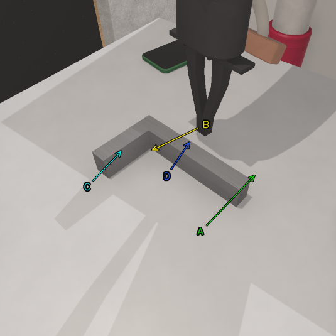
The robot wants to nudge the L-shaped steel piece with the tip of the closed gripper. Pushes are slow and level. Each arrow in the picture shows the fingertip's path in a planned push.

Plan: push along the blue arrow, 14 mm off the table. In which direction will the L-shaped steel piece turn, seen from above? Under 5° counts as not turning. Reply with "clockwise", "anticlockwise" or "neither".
anticlockwise
